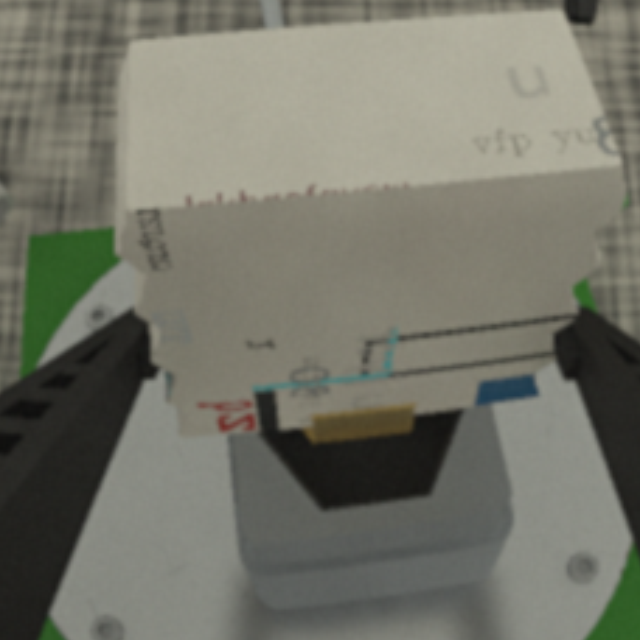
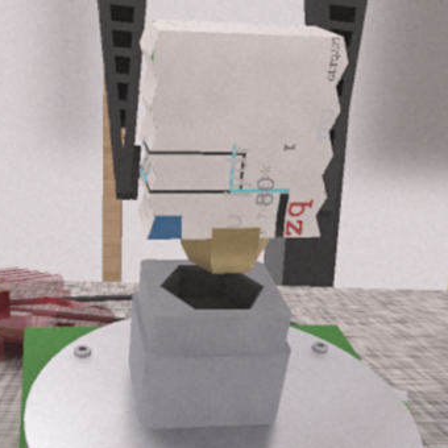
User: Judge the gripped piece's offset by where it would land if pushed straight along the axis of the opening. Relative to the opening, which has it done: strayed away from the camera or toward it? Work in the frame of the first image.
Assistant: away
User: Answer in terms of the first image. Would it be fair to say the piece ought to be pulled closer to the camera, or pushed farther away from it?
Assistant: pulled
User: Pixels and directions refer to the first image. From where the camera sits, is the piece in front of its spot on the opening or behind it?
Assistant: behind
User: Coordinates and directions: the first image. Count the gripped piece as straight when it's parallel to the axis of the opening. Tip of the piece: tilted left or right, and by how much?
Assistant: Left by 3°
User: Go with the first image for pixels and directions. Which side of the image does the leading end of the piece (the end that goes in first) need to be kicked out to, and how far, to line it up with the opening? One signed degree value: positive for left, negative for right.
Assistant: -3°
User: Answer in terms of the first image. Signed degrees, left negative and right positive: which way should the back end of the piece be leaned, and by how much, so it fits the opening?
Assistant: -3°
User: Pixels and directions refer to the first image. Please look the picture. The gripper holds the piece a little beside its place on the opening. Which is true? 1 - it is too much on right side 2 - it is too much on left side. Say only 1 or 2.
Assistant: 2
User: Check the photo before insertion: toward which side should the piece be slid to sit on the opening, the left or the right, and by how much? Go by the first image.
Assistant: The right, 1.8 mm
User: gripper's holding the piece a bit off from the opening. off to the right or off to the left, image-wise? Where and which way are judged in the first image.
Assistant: to the left
